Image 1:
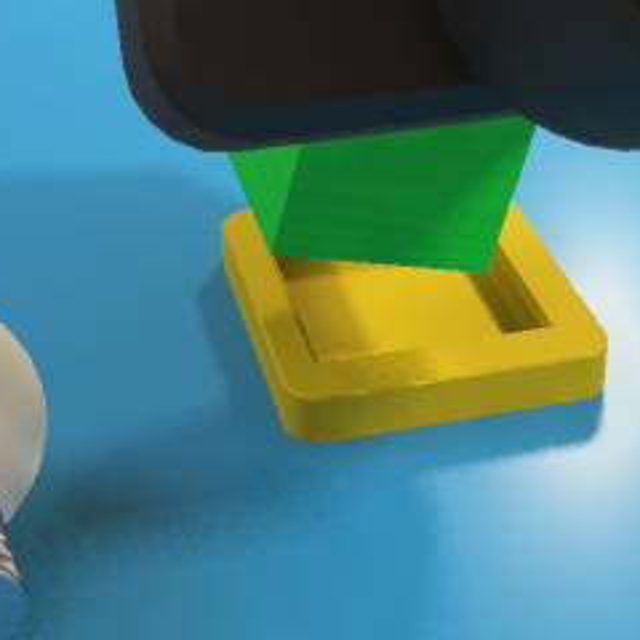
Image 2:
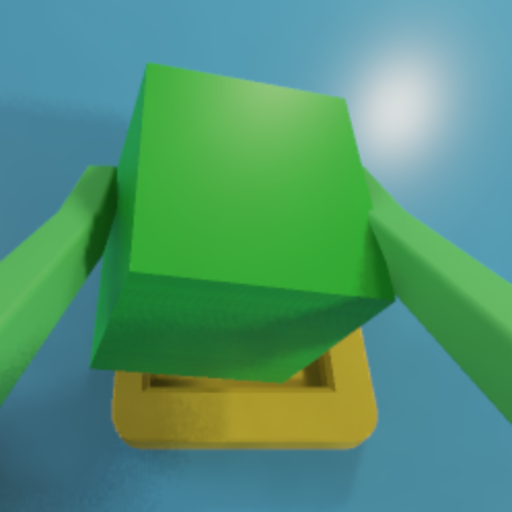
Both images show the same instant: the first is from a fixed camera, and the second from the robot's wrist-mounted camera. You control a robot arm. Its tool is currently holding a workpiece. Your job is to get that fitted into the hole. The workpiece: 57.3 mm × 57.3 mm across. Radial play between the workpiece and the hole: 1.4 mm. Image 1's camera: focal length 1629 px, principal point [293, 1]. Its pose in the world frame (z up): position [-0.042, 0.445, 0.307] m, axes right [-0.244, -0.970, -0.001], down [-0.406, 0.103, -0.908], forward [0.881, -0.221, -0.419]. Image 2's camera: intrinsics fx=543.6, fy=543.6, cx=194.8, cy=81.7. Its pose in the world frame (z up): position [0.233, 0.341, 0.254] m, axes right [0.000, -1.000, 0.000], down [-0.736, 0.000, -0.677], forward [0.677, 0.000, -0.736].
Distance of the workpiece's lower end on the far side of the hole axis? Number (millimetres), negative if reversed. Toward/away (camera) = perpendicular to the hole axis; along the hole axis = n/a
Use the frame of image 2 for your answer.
-7.2

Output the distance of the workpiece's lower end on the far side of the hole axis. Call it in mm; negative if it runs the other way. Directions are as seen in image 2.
-7.2
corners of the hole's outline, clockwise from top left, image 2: [156, 220], [304, 220], [329, 385], [147, 385]
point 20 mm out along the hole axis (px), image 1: [400, 212]
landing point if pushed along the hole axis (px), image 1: [347, 295]
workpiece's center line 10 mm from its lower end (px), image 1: [359, 171]
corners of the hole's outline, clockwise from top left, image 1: [265, 231], [465, 203], [543, 323], [320, 358]
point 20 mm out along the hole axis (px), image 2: [237, 272]
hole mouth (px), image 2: [234, 295]
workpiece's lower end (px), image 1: [349, 204]
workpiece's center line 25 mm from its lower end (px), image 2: [211, 244]
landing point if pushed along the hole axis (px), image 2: [190, 311]
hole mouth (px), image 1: [398, 275]
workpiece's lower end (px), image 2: [189, 278]

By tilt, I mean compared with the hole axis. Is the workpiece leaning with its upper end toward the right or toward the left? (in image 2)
Its upper end is leaning toward the right.

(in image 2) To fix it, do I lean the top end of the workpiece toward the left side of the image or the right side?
Left side
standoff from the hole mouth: 28.4 mm

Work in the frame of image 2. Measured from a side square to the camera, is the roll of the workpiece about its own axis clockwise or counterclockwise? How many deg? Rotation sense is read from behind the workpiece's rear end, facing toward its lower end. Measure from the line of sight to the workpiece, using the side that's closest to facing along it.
30° counterclockwise
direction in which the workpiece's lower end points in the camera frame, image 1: [-0.25, 0.91, 0.34]

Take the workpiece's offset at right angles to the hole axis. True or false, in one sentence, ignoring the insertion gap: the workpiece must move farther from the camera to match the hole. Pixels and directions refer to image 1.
True, it must move farther from the camera.
